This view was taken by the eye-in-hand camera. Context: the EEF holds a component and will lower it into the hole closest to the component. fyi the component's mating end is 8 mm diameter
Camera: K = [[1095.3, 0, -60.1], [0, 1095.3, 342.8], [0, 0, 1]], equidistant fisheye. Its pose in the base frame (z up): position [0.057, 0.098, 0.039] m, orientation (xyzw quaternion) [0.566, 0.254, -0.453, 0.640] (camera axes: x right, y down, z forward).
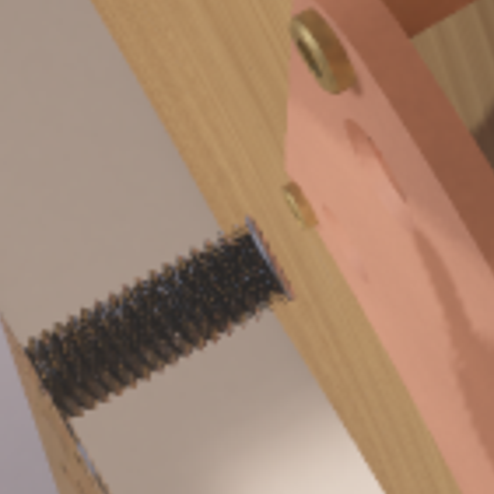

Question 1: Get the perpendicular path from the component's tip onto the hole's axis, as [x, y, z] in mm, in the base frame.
[-1.8, -4.5, 0.0]

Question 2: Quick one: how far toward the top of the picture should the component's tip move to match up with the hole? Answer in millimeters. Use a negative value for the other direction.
1.3

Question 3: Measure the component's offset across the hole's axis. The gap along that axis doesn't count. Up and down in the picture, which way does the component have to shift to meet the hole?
Up

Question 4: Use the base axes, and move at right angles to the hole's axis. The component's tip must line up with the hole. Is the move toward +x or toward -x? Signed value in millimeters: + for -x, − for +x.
1.8

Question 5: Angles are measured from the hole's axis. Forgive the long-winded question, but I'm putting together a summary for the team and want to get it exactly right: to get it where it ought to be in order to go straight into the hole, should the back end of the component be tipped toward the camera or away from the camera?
Toward

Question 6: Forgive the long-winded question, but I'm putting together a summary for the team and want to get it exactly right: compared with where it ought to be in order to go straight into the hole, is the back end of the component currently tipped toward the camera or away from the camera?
Away

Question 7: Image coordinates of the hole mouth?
x=379, y=175

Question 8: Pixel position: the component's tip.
x=274, y=256

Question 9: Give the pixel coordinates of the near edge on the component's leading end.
x=273, y=257

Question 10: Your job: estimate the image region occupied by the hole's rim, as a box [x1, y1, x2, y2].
[353, 132, 406, 219]

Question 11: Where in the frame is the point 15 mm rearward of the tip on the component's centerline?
x=113, y=345

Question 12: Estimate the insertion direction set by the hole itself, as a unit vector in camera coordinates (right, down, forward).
[0.84, -0.49, -0.23]

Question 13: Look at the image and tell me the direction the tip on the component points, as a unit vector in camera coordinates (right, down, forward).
[0.82, -0.47, -0.33]

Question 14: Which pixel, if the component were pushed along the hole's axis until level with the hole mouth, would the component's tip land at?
x=396, y=183

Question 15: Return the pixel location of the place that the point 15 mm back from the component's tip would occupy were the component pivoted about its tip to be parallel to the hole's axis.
x=112, y=350
